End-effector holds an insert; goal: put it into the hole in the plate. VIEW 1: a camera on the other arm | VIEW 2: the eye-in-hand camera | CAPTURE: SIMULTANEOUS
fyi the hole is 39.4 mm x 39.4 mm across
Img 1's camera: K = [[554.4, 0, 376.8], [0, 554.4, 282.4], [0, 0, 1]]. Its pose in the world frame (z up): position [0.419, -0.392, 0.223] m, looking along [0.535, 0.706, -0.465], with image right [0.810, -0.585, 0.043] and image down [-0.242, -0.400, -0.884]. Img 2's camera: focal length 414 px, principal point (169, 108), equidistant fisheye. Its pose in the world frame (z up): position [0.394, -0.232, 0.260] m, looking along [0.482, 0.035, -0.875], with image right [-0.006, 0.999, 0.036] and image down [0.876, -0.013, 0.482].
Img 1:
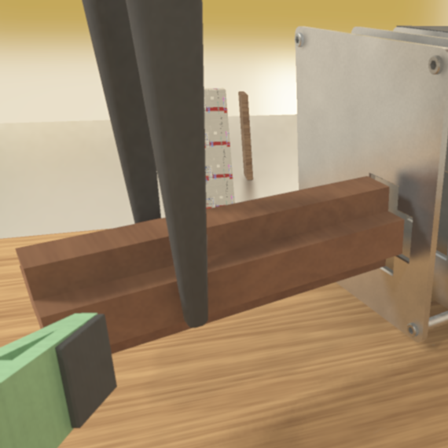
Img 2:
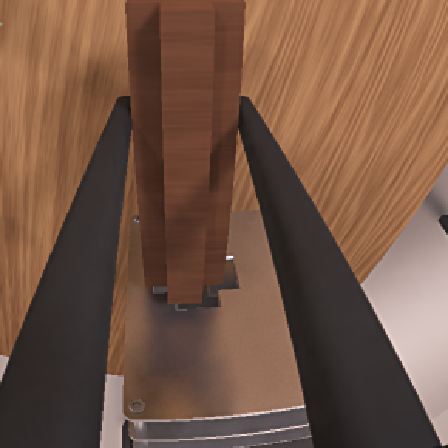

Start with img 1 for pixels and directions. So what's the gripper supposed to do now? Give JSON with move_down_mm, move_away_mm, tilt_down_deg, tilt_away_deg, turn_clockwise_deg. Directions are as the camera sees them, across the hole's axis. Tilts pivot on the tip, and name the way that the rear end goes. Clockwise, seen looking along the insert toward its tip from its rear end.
{"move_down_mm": 1.7, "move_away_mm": 7.7, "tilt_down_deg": -2, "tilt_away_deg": 0, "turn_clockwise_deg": -1}
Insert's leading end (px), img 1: (376, 221)
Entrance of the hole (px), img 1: (381, 224)
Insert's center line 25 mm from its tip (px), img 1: (324, 235)
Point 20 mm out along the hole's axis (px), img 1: (341, 234)
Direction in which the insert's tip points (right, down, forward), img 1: [0.80, -0.27, 0.54]
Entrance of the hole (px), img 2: (195, 274)
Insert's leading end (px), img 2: (183, 273)
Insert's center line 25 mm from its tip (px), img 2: (183, 236)
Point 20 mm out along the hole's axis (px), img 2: (197, 247)
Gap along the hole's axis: 7.1 mm
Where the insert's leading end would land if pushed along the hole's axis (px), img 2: (182, 282)
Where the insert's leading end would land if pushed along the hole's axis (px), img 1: (390, 218)

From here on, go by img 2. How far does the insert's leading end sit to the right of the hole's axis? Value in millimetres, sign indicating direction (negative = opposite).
-5.5

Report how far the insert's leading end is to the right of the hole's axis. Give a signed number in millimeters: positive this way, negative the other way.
-5.5
